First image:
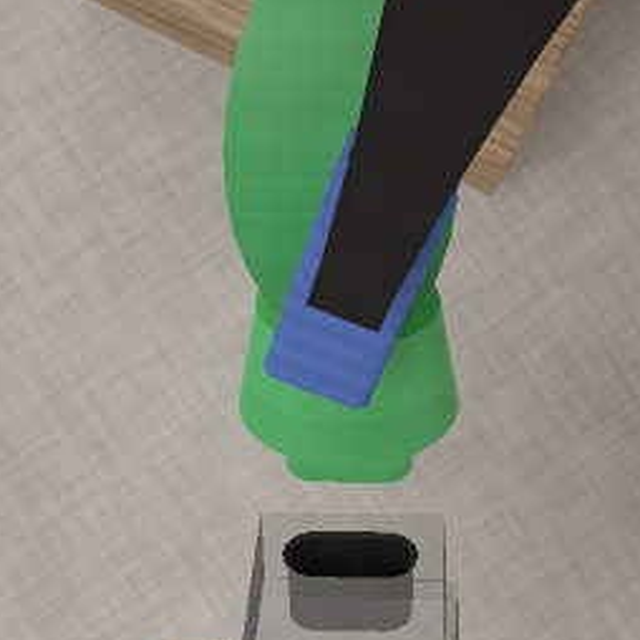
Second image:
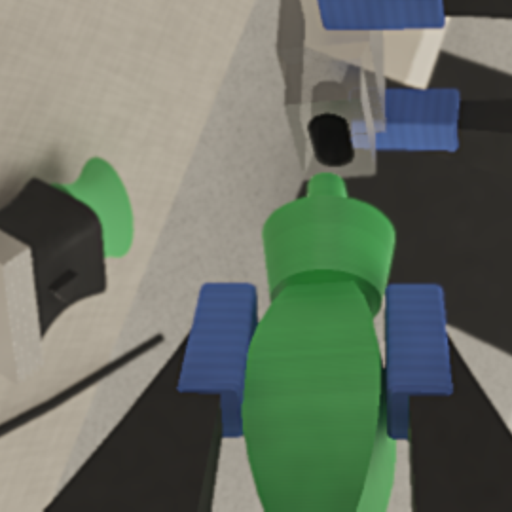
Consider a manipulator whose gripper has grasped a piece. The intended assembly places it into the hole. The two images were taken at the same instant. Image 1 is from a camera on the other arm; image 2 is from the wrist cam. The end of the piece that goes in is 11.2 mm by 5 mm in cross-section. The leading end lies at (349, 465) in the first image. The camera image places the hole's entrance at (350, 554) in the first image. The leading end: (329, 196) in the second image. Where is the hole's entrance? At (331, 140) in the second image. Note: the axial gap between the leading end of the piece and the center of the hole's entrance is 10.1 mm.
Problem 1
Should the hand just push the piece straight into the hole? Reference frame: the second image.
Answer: Yes. It's lined up and straight, so guide it straight in.
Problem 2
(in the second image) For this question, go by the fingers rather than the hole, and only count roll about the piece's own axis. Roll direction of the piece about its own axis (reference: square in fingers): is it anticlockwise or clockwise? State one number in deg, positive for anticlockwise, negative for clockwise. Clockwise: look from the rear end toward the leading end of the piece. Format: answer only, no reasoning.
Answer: 8
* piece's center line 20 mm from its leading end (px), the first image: (348, 264)
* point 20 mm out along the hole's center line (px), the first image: (348, 371)
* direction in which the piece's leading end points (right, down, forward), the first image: [-0.01, 0.85, 0.52]
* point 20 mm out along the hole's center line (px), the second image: (328, 256)
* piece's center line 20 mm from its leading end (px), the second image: (325, 324)
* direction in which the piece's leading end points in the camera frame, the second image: [0.02, -0.67, 0.74]
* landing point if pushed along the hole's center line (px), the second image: (331, 140)
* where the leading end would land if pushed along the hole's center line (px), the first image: (350, 553)
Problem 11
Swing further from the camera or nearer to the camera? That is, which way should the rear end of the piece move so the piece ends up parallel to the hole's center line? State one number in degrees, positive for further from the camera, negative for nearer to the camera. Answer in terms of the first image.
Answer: 0
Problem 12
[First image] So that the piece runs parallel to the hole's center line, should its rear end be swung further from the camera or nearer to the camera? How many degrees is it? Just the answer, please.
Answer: 0 degrees
